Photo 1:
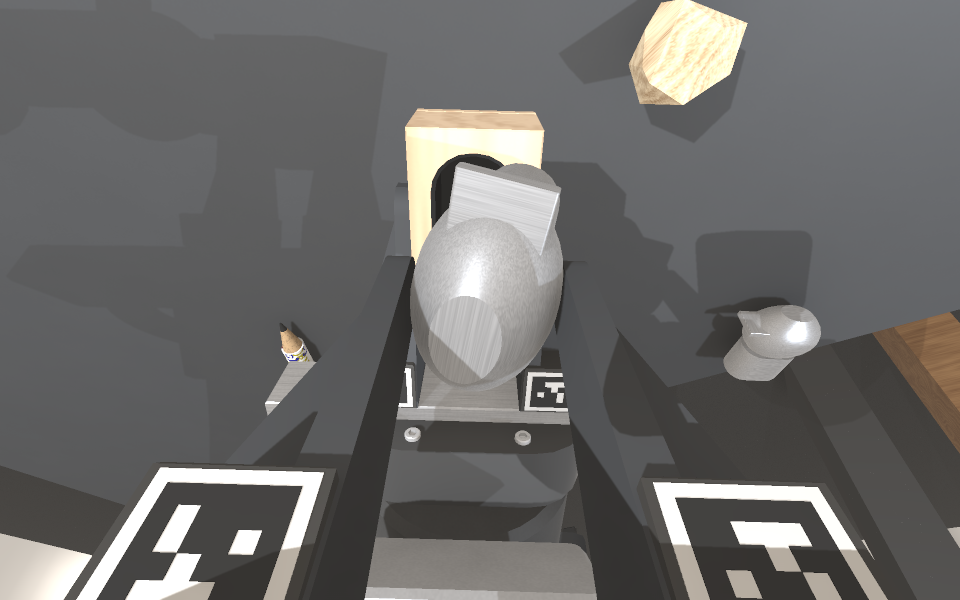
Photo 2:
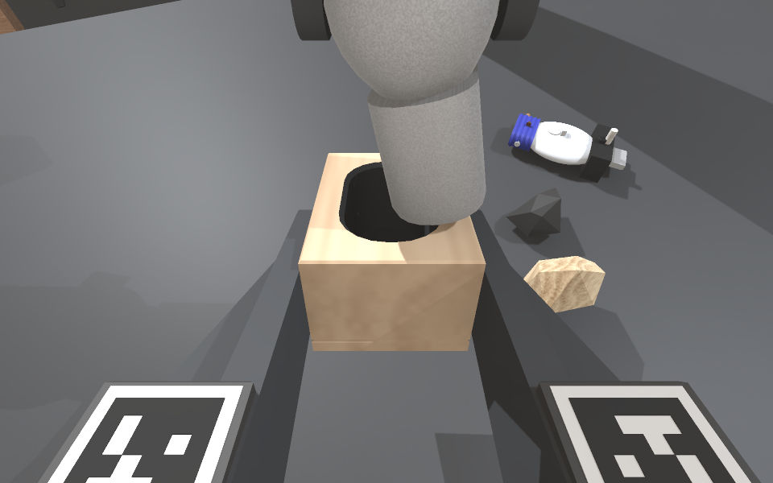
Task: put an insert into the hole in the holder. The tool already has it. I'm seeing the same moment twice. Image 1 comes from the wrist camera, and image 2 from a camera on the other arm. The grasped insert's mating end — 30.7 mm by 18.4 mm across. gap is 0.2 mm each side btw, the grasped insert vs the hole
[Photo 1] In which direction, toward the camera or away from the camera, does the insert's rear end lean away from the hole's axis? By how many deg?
toward, 1 degree

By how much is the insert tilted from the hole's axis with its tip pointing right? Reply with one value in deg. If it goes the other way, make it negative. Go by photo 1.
12

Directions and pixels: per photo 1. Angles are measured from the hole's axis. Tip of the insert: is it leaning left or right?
Right.

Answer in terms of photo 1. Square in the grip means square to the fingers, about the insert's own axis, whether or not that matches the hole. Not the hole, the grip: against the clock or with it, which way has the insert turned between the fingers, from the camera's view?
with

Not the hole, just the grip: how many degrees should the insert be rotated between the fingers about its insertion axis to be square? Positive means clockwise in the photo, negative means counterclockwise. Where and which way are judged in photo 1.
-9°

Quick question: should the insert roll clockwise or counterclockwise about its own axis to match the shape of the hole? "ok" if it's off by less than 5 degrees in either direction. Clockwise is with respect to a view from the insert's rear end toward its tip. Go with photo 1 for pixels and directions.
counterclockwise

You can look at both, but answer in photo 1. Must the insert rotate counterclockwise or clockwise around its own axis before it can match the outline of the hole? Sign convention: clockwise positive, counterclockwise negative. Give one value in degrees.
-9
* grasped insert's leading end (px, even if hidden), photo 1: (515, 223)
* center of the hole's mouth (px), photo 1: (472, 220)
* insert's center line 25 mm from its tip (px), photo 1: (495, 269)
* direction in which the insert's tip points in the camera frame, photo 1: [0.23, -0.49, 0.84]
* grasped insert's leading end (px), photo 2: (440, 184)
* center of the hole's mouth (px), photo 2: (390, 195)
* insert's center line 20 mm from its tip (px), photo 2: (426, 89)
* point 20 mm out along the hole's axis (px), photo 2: (391, 101)
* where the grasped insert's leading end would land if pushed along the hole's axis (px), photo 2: (439, 194)
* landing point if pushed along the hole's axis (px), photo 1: (514, 220)
